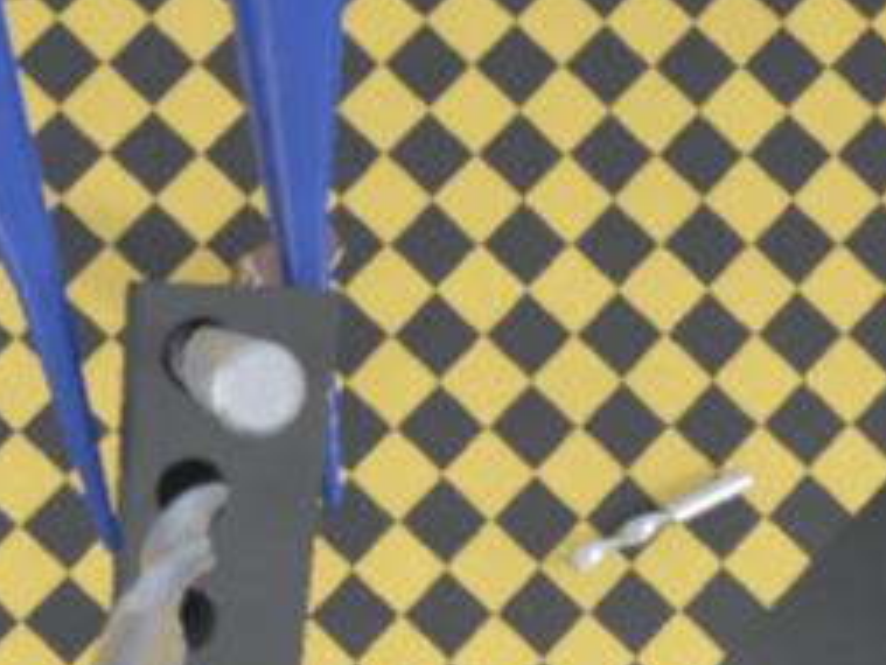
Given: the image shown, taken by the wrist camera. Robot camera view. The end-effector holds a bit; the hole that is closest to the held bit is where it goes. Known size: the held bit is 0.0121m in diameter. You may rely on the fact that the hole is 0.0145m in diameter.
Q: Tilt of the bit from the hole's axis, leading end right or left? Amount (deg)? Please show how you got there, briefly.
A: Leading end at (200, 502)
50 mm back along its center line: (150, 629)
If it were straight, that would be at (237, 566)
The difference has a component of 82.9 px left
At about 6.91 px/mm, that's 82.9 / 6.91 = 12.0 mm
Its rear end leans asin(12.0 / 50) = 14° that way, so its leading end points right
Final answer: Right, 14°
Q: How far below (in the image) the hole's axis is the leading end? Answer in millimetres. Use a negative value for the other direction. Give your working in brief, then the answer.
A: Leading end at (200, 502), hole at (191, 494)
Gap along the axis ≈ 19.6 mm
Pushed straight in, it lands at (190, 484)
Its miss has a component of 9.9 px up in the image
Scale that way ≈ 4.96 px/mm
Offset = 9.9 / 4.96 = 2.0 mm
Final answer: -2.0
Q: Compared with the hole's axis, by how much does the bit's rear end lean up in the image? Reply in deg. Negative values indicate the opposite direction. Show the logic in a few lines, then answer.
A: Leading end at (200, 502)
50 mm back along its center line: (150, 629)
If it were straight, that would be at (237, 566)
The difference has a component of 66.7 px down in the image
At about 6.69 px/mm, that's 66.7 / 6.69 = 10.0 mm
Its rear end leans asin(10.0 / 50) = 12° that way, so its leading end points up in the image
Final answer: -12
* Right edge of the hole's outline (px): (227, 493)
